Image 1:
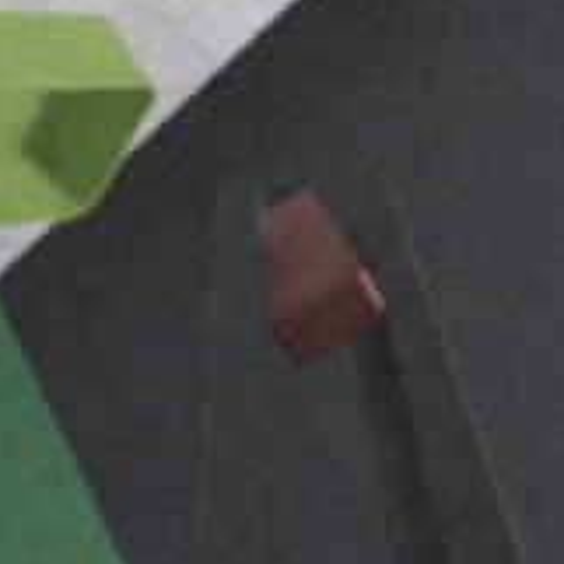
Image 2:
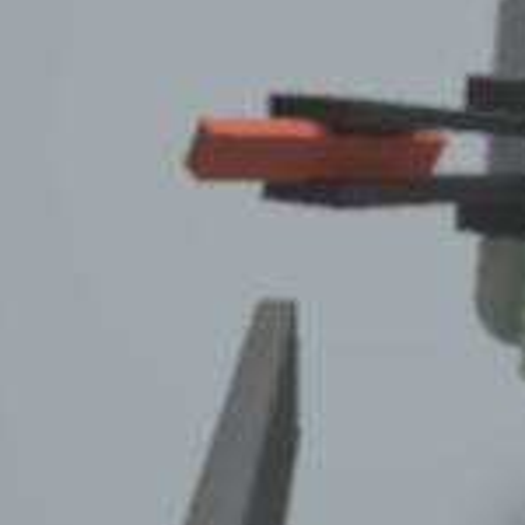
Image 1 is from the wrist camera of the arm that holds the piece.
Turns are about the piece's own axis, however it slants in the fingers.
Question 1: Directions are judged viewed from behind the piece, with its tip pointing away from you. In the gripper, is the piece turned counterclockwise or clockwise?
counterclockwise
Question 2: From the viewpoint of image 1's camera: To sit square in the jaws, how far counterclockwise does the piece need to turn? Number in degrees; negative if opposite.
-30
